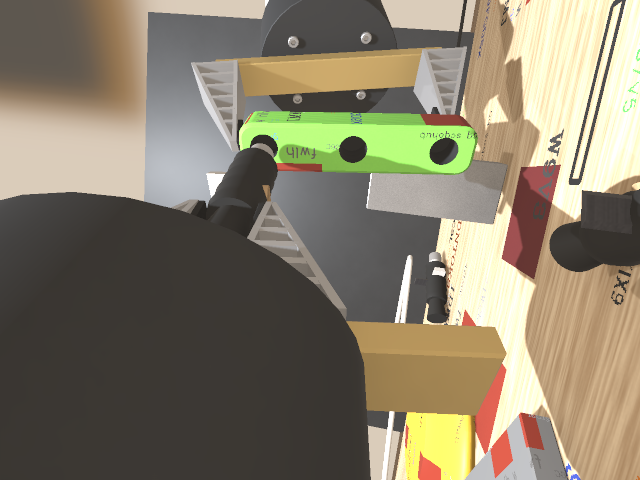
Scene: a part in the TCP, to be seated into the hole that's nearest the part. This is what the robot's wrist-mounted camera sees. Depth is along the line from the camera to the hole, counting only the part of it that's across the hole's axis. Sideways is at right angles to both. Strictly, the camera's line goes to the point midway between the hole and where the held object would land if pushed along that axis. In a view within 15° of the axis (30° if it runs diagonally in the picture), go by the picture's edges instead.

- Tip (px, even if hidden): [261, 155]
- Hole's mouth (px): [264, 147]
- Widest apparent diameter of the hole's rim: 29 px
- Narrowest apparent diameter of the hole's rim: 25 px
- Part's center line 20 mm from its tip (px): [251, 178]
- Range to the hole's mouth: 14.9 cm
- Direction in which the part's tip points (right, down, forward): [0.05, -0.59, 0.81]
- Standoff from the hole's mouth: 6.2 mm
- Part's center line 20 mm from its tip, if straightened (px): [250, 178]
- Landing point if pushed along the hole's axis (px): [264, 148]
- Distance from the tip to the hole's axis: 0.4 mm
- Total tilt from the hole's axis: 0 degrees
